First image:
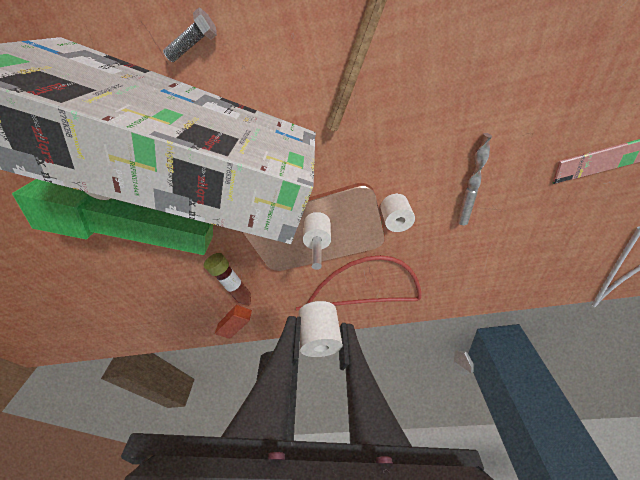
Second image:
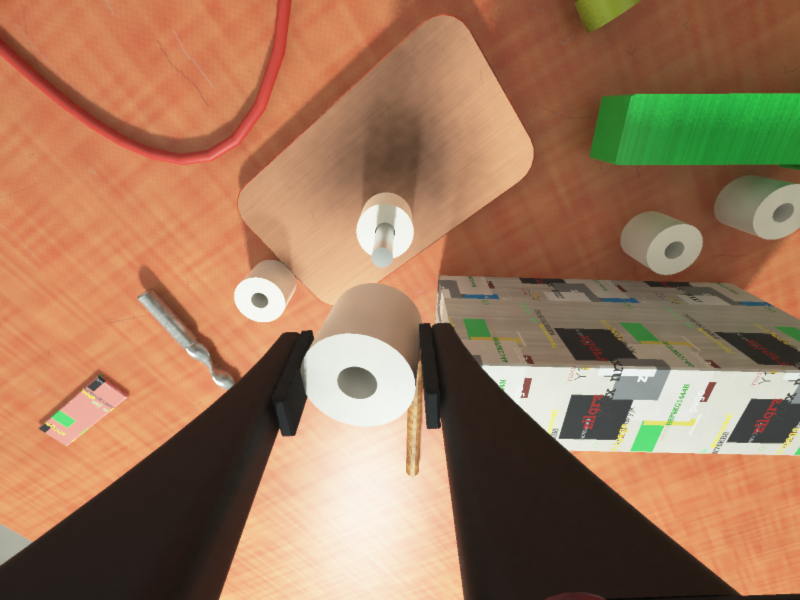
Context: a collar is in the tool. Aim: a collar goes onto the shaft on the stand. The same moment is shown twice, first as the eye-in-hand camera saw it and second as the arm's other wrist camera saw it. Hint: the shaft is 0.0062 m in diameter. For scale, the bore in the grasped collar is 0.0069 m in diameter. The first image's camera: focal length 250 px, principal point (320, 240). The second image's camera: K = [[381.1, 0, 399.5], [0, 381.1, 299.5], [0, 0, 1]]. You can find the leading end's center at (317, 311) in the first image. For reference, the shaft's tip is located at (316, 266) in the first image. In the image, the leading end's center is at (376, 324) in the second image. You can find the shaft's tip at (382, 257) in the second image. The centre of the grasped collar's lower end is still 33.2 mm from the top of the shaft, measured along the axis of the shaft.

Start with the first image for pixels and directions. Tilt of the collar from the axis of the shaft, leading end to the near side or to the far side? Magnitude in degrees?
1.5° to the near side
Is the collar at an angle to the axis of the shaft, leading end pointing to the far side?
no
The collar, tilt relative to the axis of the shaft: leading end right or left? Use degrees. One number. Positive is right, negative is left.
-6.4
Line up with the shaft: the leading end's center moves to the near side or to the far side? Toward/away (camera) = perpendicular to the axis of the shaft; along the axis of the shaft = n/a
far side
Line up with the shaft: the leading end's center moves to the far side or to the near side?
far side
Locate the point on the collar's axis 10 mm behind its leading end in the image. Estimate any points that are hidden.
(319, 329)
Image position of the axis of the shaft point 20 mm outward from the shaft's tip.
(316, 293)
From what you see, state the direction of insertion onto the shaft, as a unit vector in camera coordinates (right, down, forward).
[0.00, -0.68, 0.74]
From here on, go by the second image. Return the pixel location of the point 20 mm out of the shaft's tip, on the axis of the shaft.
(378, 286)
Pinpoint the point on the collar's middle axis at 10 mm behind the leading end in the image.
(367, 351)
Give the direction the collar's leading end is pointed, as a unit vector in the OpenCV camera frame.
[0.11, -0.46, 0.88]
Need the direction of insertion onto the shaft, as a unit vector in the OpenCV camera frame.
[0.00, -0.45, 0.89]
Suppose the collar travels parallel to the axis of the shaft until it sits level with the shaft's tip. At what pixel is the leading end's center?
(382, 266)
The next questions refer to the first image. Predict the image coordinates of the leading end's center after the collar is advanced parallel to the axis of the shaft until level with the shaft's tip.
(317, 263)
